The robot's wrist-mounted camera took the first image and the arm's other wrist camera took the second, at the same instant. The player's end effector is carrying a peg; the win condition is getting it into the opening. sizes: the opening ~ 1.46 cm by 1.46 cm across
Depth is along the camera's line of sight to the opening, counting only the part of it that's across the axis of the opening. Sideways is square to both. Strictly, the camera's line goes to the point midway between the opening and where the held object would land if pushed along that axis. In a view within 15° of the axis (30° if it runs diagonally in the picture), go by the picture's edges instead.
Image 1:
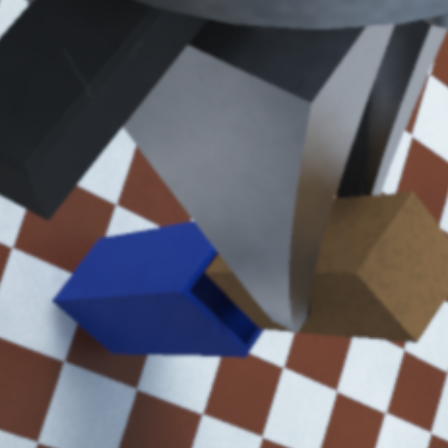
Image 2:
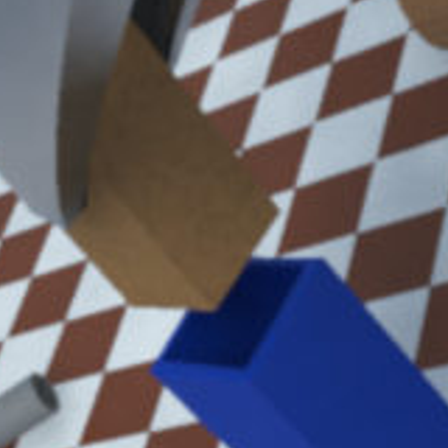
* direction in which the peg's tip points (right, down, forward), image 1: [-0.60, -0.13, 0.79]
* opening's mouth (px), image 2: (232, 313)
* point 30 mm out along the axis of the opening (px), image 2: (69, 140)
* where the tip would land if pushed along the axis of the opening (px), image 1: (226, 271)
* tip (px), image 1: (257, 268)
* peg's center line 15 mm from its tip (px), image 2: (124, 164)
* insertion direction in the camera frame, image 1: [-0.62, -0.08, 0.78]
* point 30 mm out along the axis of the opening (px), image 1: (349, 278)
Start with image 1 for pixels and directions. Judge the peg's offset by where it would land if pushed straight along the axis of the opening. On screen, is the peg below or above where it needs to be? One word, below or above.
above
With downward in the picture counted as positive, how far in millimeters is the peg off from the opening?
-2.7 mm
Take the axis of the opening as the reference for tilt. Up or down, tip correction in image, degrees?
Down 3°
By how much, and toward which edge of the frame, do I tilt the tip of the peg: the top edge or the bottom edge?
3° toward the bottom edge
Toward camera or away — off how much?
2.8 mm toward the camera.
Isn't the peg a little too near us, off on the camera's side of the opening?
Yes
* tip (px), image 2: (205, 260)
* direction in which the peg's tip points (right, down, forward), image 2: [0.59, 0.63, 0.50]
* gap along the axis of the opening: 9.8 mm
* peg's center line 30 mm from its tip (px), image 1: (372, 268)
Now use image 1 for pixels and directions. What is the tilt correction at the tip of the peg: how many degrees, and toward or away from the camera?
2° toward the camera
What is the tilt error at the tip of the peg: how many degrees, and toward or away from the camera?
2° away from the camera
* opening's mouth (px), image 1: (240, 286)
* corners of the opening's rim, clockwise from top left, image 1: (235, 226), (288, 282), (246, 345), (189, 290)
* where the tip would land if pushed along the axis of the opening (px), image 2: (255, 314)
